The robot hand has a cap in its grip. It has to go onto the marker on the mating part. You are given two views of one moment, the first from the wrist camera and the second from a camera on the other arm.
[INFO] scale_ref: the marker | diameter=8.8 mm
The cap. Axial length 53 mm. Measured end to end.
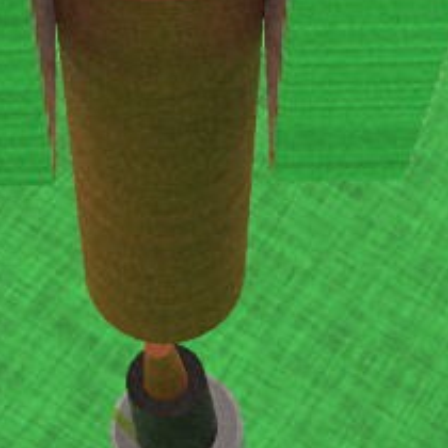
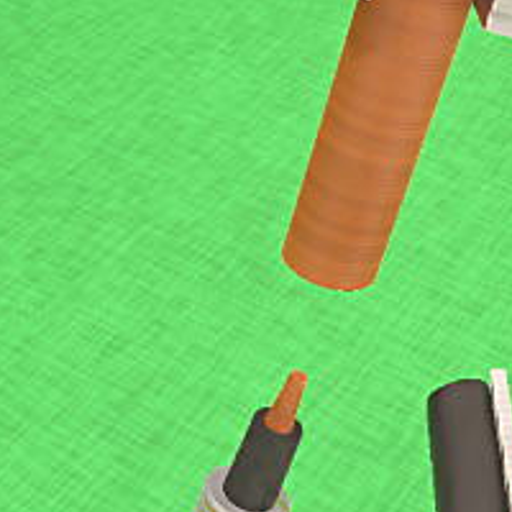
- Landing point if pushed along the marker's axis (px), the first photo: (180, 351)
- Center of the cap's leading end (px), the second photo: (328, 265)
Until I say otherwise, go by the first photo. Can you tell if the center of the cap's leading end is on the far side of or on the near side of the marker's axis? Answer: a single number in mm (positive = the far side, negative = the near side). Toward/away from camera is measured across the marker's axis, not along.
-1
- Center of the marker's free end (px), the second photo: (299, 375)
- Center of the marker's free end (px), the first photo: (158, 344)
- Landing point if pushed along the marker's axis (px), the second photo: (285, 368)
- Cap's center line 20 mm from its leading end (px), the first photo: (162, 159)
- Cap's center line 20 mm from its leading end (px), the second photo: (370, 136)
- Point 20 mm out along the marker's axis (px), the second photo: (346, 262)
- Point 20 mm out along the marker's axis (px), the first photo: (138, 255)
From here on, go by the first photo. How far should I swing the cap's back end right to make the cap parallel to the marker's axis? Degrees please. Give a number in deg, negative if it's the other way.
-4
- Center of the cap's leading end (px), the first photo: (164, 270)
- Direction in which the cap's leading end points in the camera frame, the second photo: [-0.27, 0.83, 0.48]
